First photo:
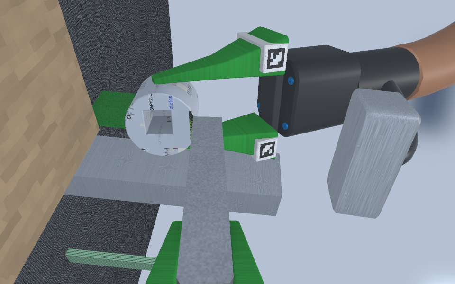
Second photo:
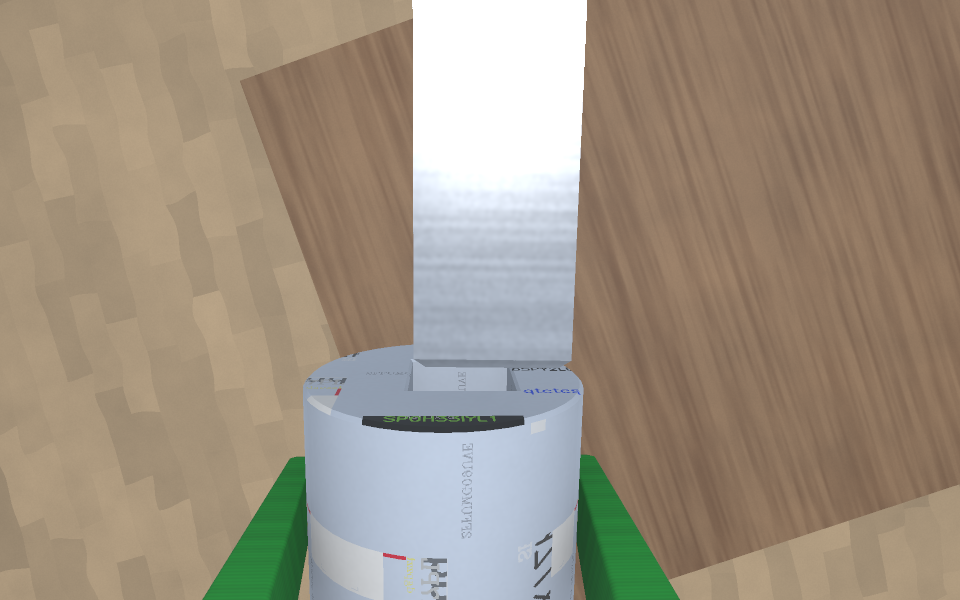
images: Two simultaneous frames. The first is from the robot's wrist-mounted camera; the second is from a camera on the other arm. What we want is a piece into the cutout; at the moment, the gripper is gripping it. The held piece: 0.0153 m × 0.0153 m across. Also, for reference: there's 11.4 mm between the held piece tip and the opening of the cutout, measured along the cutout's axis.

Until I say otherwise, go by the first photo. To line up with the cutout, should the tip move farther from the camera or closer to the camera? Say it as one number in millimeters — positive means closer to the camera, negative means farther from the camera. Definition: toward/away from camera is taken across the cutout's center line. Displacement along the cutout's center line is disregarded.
-8.1
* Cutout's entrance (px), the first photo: (158, 123)
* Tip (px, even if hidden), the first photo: (207, 128)
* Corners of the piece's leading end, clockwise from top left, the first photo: (195, 117), (219, 117), (218, 138), (195, 138)
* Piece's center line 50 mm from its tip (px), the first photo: (206, 185)
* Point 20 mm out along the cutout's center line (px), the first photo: (152, 140)
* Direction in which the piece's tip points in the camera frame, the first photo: [-0.05, -0.51, 0.86]
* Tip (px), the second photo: (489, 350)
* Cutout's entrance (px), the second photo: (461, 373)
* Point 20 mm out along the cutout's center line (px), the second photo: (462, 245)
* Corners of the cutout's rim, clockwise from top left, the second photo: (412, 359), (507, 359), (517, 389), (407, 389)
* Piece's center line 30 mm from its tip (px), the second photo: (495, 60)
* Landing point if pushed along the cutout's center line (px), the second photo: (487, 449)
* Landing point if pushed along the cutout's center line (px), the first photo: (207, 119)
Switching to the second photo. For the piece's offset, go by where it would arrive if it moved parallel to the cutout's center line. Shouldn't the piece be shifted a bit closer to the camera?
No
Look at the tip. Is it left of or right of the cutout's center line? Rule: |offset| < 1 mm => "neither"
Right
